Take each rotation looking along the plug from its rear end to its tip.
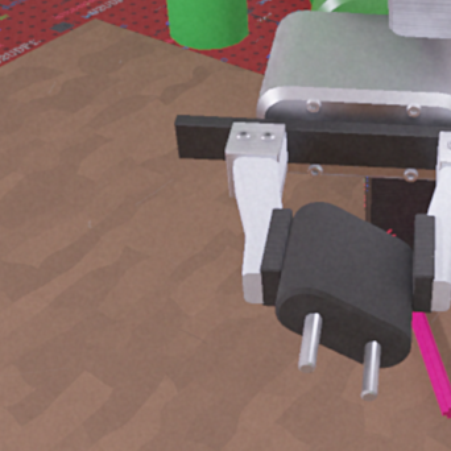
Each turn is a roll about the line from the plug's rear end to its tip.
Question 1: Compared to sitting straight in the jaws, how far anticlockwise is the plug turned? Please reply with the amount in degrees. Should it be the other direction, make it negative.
31
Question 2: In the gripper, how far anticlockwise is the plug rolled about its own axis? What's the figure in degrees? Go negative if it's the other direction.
31
